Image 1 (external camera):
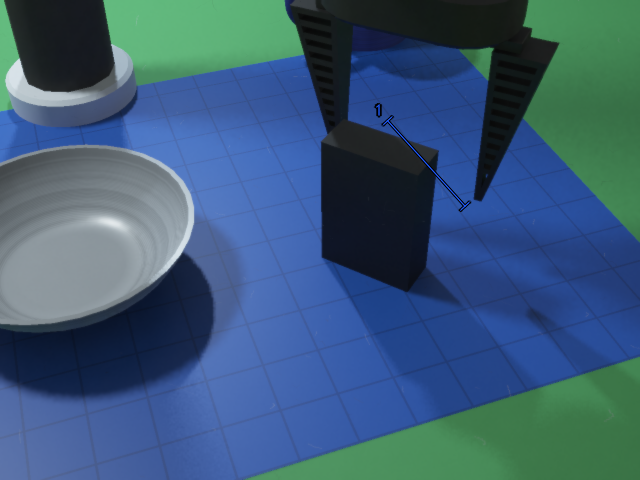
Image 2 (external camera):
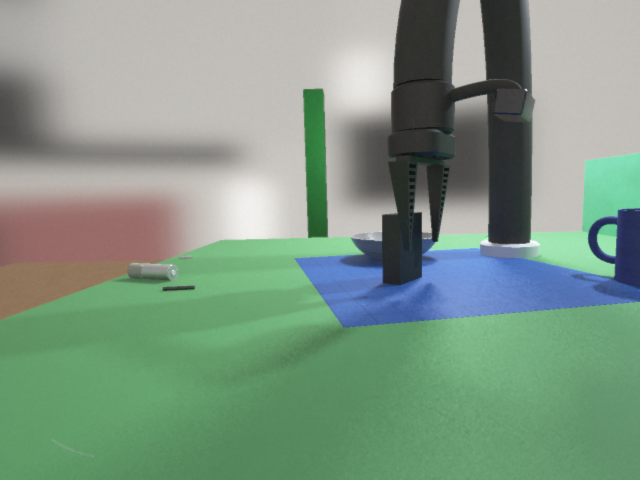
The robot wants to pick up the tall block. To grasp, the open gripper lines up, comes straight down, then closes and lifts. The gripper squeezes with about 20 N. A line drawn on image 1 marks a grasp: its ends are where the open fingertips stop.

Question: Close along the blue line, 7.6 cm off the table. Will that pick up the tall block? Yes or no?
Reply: No
